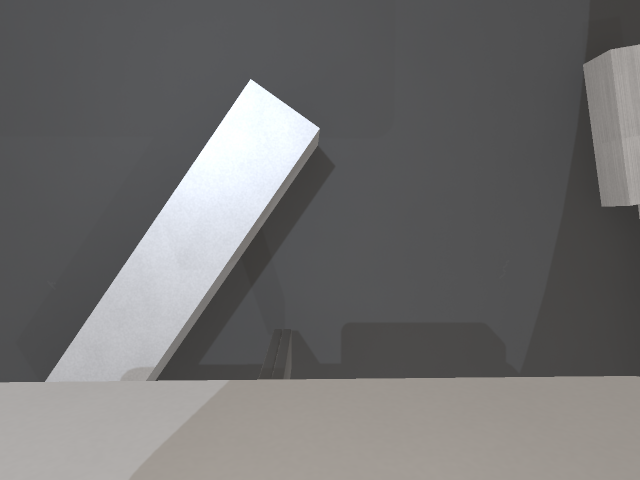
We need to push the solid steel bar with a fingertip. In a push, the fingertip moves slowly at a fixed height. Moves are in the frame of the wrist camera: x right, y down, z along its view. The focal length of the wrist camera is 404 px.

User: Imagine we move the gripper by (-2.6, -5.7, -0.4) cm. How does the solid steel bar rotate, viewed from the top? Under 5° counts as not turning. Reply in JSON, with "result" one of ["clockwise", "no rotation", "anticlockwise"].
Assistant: {"result": "anticlockwise"}

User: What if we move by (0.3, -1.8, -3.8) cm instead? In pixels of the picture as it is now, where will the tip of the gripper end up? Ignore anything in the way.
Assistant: (281, 319)

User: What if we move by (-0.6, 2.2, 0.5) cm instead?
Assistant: (268, 401)
